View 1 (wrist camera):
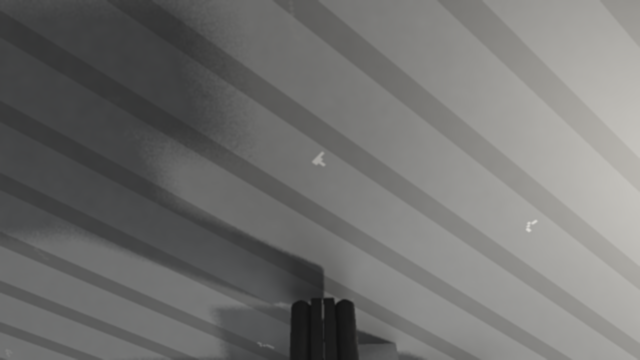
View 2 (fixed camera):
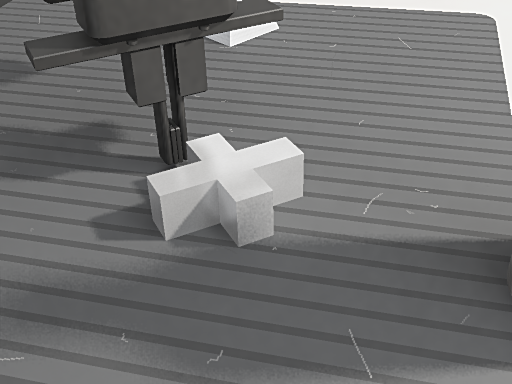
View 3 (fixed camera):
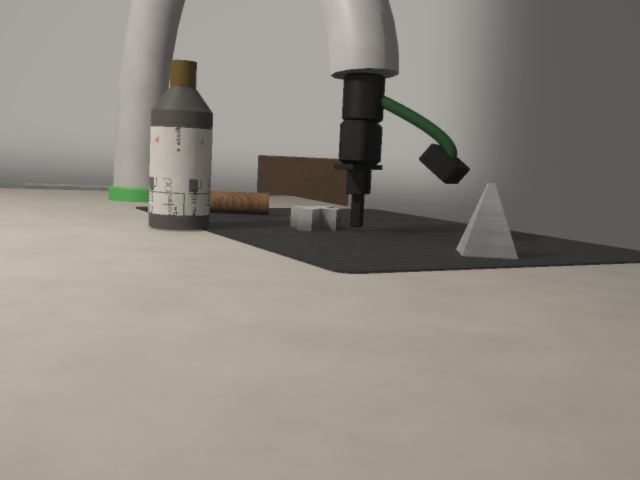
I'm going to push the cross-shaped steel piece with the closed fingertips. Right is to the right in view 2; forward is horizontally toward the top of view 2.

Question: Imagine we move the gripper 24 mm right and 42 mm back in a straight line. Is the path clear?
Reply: No.
